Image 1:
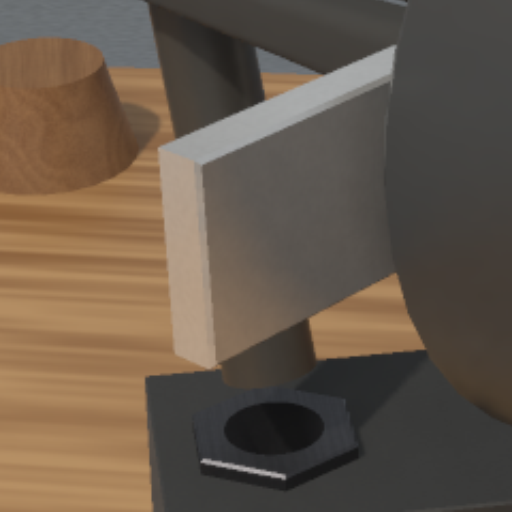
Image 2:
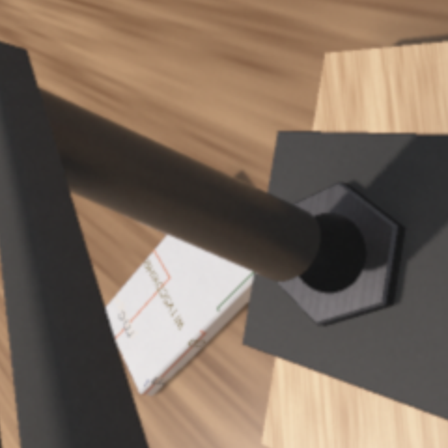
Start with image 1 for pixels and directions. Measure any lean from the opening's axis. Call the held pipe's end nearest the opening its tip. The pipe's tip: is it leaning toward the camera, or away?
toward
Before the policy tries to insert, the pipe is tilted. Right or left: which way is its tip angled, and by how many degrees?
Right, 8.5 degrees
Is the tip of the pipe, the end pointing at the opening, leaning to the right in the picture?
Yes
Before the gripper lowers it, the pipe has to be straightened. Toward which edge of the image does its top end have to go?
Right
